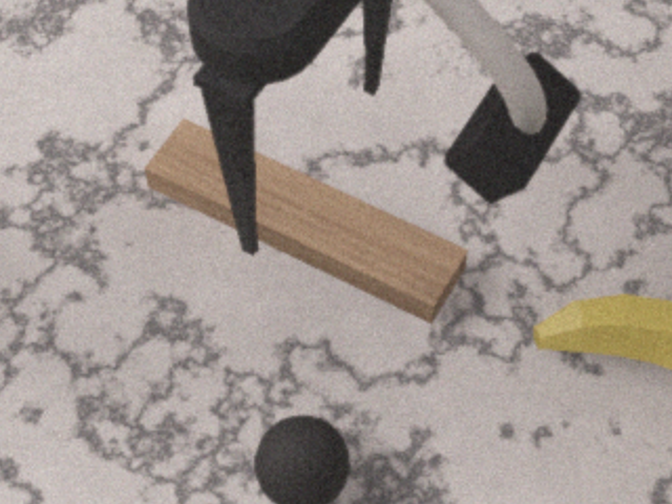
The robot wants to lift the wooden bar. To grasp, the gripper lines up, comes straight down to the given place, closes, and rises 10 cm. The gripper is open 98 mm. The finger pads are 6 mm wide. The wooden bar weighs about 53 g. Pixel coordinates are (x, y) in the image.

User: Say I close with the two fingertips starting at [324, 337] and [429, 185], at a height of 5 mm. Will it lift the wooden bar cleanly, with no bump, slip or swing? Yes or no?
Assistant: Yes
